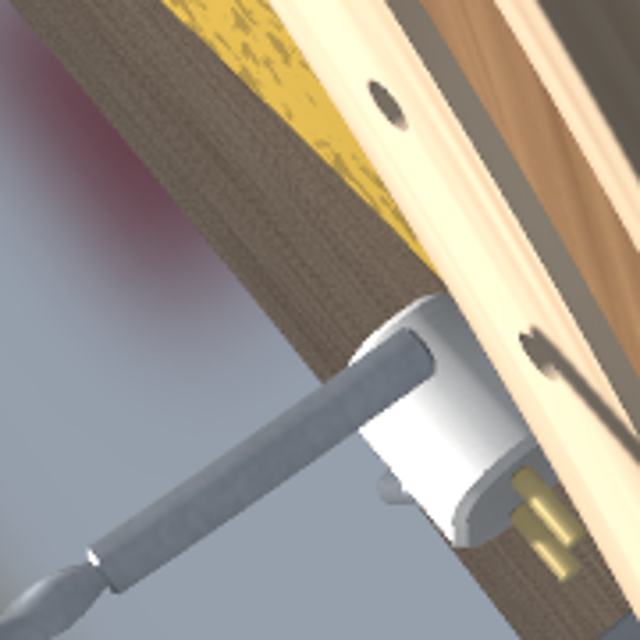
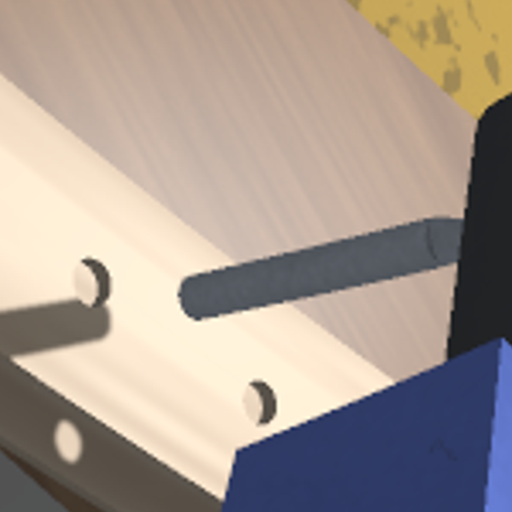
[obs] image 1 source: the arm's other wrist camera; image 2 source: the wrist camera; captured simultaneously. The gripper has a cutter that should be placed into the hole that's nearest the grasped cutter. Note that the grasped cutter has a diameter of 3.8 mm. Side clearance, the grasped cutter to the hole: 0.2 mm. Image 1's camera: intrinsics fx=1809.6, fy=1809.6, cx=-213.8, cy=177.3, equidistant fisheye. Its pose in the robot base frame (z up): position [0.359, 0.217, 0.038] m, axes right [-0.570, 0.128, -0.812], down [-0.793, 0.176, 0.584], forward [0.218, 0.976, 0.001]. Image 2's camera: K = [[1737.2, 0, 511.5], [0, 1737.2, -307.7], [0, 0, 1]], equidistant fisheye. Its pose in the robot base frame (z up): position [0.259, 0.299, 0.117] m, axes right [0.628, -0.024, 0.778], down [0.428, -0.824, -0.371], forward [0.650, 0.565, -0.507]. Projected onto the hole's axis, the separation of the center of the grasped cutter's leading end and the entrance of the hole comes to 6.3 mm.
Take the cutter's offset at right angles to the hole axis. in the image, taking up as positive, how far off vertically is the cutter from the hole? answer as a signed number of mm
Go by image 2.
-3 mm
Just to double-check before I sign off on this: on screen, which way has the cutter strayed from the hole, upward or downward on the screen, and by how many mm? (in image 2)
Downward, 3 mm
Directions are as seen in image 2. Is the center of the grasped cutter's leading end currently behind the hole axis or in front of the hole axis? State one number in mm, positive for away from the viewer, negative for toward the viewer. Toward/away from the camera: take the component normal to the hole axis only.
5
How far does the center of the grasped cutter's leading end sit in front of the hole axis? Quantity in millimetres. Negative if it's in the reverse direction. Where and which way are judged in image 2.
-5
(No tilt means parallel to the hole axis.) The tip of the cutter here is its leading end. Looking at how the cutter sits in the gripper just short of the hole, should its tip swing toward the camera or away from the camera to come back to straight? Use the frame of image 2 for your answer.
Its tip should swing 2° away from the camera.
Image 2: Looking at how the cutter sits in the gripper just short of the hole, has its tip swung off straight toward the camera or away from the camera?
Its tip has swung 2° toward the camera.
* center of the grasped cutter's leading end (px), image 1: [422, 347]
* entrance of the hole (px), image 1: [538, 357]
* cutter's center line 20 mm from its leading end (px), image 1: [173, 523]
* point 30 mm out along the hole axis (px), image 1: [181, 632]
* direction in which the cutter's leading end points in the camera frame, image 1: [0.83, -0.56, -0.02]
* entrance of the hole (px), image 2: [92, 282]
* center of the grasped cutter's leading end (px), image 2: [192, 298]
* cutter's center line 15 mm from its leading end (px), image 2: [328, 268]
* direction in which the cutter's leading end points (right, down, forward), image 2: [-0.80, 0.37, 0.48]
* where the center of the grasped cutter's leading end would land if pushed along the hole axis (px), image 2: [142, 308]
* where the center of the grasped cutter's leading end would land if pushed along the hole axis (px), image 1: [495, 290]
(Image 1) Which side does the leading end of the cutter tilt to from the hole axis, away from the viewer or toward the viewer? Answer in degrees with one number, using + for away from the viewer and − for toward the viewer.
-1
